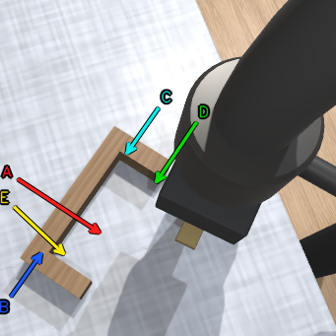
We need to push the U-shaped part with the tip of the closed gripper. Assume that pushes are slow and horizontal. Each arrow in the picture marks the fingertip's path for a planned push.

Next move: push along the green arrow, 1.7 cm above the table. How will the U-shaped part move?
It slides, and turns clockwise by about 10° (seen from above).
